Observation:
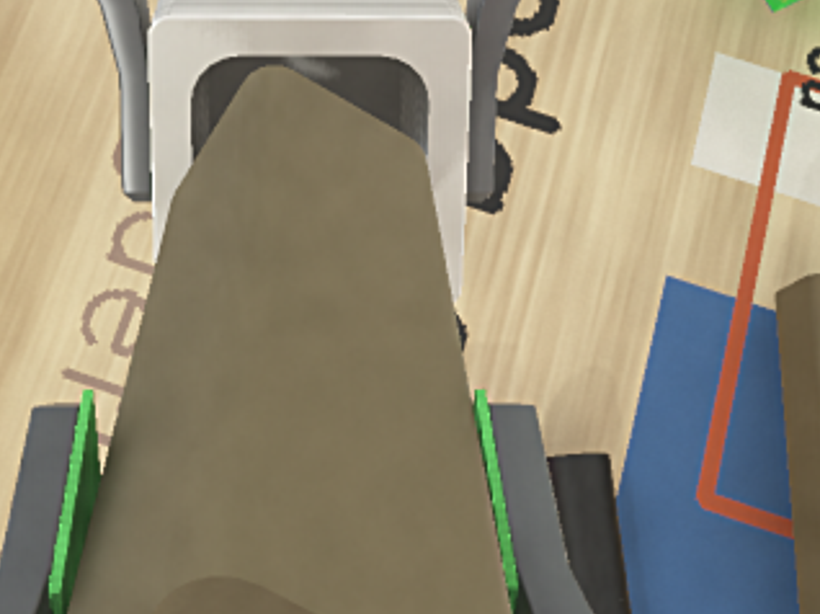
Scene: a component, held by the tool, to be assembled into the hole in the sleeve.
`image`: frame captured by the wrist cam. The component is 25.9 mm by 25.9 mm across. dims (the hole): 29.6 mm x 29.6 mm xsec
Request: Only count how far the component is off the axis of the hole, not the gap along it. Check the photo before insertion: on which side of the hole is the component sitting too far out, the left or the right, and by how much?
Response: The left, 1.5 mm
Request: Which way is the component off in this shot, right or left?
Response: It's off to the left.
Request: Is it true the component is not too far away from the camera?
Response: No
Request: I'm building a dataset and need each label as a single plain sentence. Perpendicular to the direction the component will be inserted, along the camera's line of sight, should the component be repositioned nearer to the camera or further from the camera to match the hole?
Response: It should be repositioned nearer to the camera.
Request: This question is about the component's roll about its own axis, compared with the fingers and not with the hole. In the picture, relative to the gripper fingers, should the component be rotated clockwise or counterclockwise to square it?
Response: It should be rotated counterclockwise.
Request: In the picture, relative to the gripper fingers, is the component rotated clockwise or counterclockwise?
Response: It's rotated clockwise.
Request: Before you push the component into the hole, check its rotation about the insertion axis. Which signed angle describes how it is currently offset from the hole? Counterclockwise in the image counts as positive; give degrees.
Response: -30.8°
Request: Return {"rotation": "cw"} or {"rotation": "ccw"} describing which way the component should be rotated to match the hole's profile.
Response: {"rotation": "ccw"}
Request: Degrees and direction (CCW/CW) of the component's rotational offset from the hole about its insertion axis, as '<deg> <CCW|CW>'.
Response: 30.8 CW
